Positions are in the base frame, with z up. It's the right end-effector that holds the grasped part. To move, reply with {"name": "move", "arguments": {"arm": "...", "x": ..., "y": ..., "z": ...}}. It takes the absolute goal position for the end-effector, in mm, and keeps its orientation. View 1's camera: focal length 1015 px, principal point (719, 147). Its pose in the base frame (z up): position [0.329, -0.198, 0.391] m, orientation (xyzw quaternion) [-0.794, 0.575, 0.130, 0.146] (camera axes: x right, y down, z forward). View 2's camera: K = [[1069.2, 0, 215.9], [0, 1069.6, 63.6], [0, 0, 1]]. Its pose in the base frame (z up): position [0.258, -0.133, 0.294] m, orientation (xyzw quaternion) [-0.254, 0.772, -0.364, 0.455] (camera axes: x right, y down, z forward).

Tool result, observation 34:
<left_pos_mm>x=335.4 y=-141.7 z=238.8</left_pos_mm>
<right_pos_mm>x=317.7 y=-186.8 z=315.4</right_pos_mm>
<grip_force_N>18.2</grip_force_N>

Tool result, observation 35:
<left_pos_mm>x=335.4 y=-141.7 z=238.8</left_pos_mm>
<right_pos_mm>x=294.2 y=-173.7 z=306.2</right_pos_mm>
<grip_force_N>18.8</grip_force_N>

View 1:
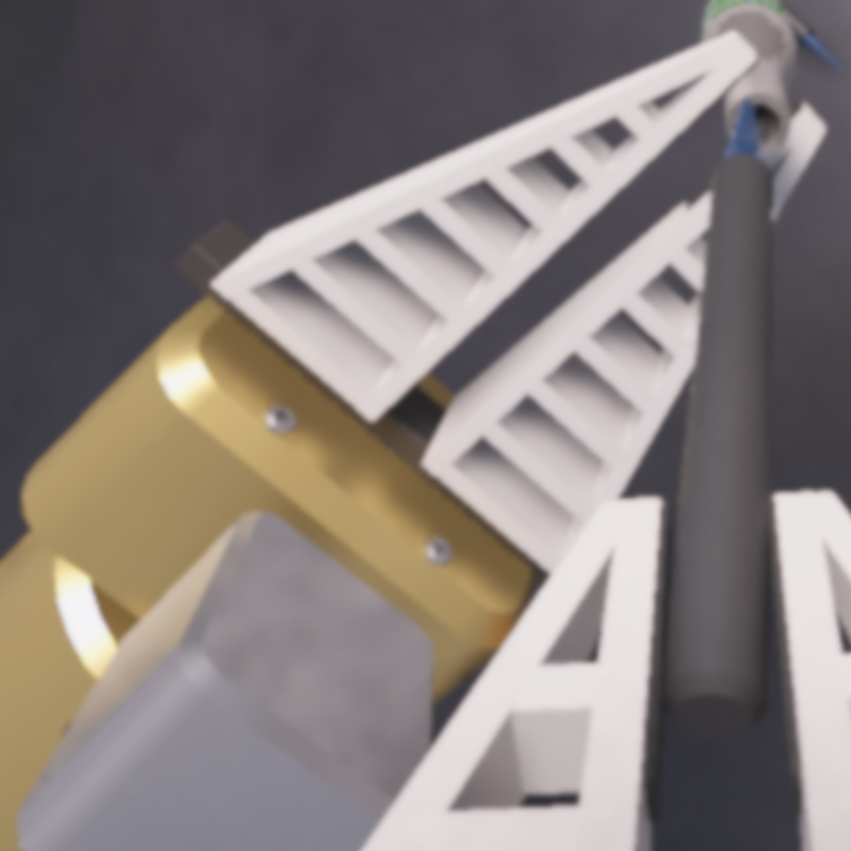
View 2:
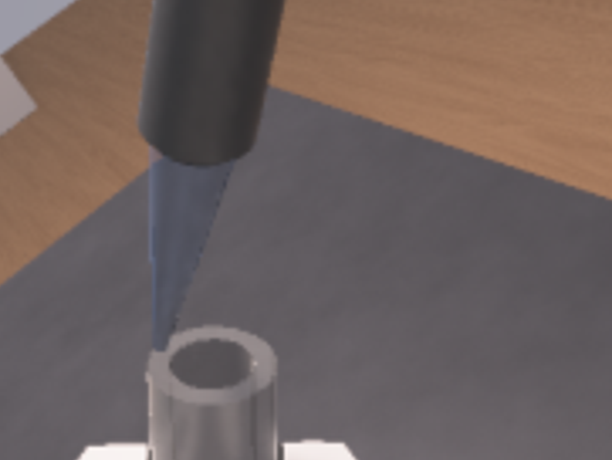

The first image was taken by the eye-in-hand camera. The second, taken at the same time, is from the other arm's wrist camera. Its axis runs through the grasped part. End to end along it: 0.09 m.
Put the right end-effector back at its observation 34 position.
{"name": "move", "arguments": {"arm": "right", "x": 317.7, "y": -186.8, "z": 315.4}}
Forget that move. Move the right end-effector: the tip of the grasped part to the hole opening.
{"name": "move", "arguments": {"arm": "right", "x": 291.5, "y": -175.6, "z": 303.7}}
